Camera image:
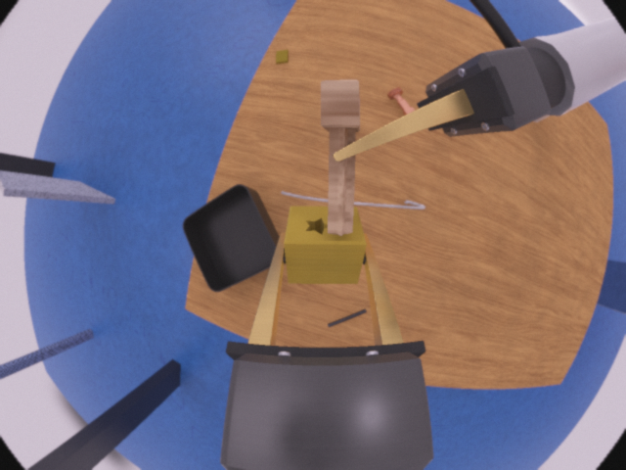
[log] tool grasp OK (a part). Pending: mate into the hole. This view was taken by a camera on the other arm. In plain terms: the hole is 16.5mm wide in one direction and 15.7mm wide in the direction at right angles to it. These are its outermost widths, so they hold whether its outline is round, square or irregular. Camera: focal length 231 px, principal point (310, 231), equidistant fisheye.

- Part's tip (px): (339, 233)
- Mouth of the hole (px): (317, 225)
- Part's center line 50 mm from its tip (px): (341, 141)
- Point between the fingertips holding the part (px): (333, 158)
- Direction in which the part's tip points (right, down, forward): [0.00, 0.96, 0.29]
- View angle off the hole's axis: 52 degrees
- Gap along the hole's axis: 2.9 mm
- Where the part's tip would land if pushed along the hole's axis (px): (338, 237)
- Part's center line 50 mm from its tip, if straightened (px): (346, 145)
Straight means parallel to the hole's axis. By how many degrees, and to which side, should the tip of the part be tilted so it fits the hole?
2° to the left
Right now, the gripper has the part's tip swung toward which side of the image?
Right
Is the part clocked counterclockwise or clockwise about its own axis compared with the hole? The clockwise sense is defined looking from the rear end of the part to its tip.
Clockwise
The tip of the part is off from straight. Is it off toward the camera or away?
toward
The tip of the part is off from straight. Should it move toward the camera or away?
away
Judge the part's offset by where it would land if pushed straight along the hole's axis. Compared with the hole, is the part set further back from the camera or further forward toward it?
Further forward
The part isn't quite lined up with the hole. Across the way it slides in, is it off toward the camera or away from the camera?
toward
